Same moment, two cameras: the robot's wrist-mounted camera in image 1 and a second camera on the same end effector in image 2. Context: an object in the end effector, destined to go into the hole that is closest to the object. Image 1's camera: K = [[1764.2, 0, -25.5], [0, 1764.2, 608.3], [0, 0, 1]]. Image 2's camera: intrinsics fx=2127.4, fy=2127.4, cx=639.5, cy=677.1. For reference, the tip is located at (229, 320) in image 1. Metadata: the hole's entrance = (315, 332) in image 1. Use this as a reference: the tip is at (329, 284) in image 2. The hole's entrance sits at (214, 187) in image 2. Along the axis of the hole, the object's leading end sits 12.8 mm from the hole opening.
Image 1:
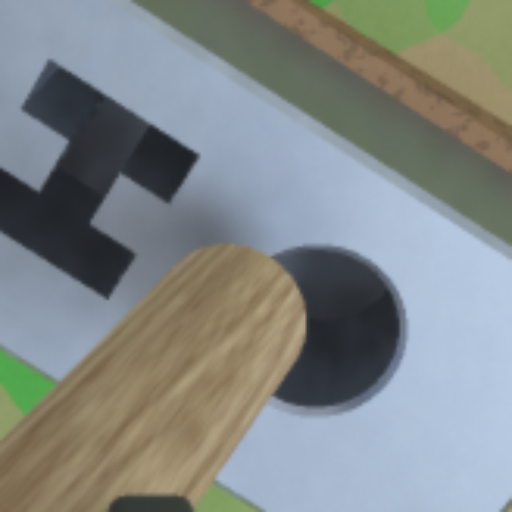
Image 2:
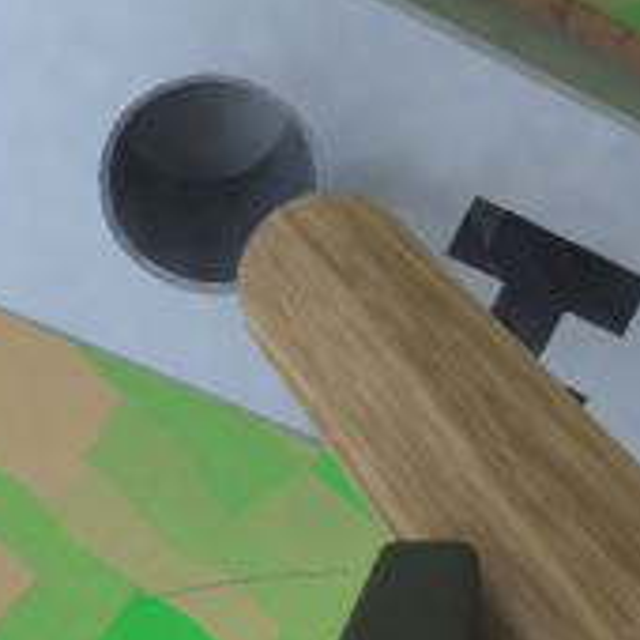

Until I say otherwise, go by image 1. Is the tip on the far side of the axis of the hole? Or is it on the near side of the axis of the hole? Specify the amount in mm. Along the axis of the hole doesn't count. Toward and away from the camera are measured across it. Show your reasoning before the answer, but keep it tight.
Image 1: tip at (229, 320), hole at (315, 332)
Image 2: tip at (329, 284), hole at (214, 187)
Let g be the gap along the axis, d the offset away from image 1's camera, and s the offset to the right in image 1
s ≈ -8.9 mm
In image 1 it looks -0.2 mm out along the axis: 0.31 g + 0.95 d + 0.07 s = -0.2
In image 2 it looks 8.8 mm out along the axis: 0.28 g - 0.94 d - 0.17 s = 8.8
Solving: g = 13.1 mm, d = -3.8 mm
So: Near side, 3.8 mm
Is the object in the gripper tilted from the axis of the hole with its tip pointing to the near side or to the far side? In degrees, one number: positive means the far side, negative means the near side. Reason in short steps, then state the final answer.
Tip at (229, 320)
30 mm back along its center line: (143, 424)
If it were straight, that would be at (198, 427)
The difference has a component of 9.2 px to the far side
At about 10.81 px/mm, that's 9.2 / 10.81 = 0.9 mm
Its rear end leans asin(0.9 / 30) = 2° that way, so its tip points to the near side
So: -2
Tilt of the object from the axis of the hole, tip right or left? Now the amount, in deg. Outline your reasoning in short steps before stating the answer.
Tip at (229, 320)
30 mm back along its center line: (143, 424)
If it were straight, that would be at (198, 427)
The difference has a component of 54.6 px left
At about 11.6 px/mm, that's 54.6 / 11.6 = 4.7 mm
Its rear end leans asin(4.7 / 30) = 9° that way, so its tip points right
So: Right, 9 degrees
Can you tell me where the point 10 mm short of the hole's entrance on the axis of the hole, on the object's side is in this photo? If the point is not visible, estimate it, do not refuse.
(310, 363)
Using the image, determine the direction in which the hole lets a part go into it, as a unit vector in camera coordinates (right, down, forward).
[0.22, -0.45, 0.87]
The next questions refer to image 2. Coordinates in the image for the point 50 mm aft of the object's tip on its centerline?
(526, 523)
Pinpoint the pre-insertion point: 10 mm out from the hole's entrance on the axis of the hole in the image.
(220, 222)
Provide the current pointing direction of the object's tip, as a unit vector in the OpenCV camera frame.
[-0.37, -0.45, 0.81]
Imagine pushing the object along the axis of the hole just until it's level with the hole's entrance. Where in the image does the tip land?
(316, 236)
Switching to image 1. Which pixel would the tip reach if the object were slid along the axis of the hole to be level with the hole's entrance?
(240, 283)
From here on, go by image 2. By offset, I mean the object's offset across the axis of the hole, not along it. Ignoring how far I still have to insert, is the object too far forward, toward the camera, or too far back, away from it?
It's too far back.
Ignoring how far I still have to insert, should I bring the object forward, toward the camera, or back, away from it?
I should bring it forward.
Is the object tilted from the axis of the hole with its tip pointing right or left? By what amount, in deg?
Left, 9 degrees
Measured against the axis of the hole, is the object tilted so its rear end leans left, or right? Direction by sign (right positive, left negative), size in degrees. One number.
9
